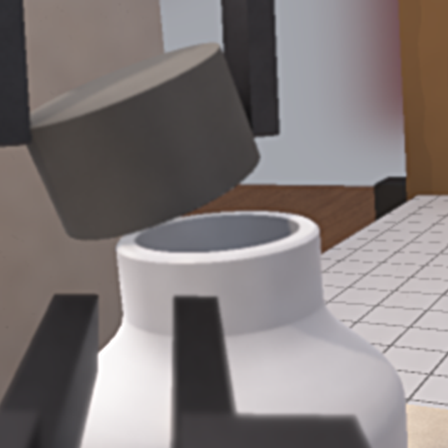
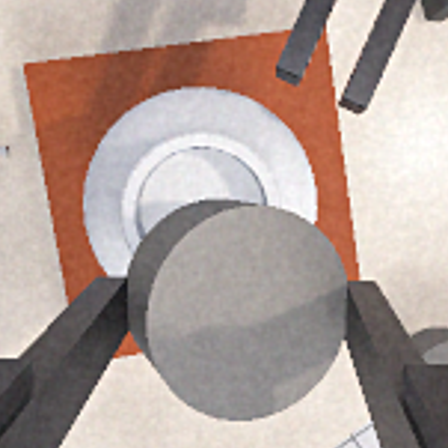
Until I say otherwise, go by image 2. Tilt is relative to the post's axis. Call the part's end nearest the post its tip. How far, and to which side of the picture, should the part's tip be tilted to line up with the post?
17° to the right

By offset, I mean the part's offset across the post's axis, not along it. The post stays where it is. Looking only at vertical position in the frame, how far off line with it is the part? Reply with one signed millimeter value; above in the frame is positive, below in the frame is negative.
-19 mm

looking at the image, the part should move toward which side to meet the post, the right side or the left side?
the left side
